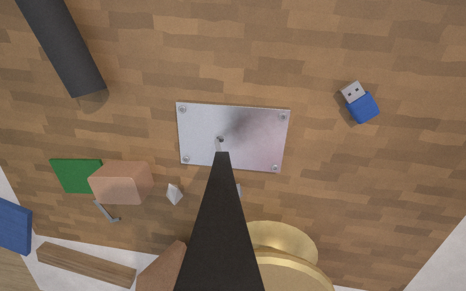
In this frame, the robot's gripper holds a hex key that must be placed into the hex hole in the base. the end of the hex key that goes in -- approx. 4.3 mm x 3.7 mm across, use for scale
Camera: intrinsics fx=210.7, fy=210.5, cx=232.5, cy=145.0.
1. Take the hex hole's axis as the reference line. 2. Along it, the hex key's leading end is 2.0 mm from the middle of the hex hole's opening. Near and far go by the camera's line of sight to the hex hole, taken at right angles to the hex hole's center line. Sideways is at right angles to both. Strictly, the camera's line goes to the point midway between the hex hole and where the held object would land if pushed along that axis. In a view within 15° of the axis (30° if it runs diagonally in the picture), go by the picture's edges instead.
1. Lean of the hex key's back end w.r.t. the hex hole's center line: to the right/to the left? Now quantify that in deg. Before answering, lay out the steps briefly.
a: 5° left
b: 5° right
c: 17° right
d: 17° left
Tip at (216, 140)
10 mm back along its center line: (218, 146)
If it were straight, that would be at (214, 146)
The difference has a component of 3.7 px to the right
At about 1.29 px/mm, that's 3.7 / 1.29 = 2.9 mm
Its back end leans asin(2.9 / 10) = 17° that way, so its tip points to the left
So: c
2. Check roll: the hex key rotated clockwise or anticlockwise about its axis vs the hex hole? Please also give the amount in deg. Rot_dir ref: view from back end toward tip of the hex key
Can't tell exactly from this view: probably between 32° clockwise and 19° anticlockwise. A closer look or another angle would help.
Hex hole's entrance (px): (221, 140)
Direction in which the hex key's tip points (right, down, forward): [-0.18, -0.48, 0.86]
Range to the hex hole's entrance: 17.4 cm
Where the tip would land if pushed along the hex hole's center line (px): (216, 139)
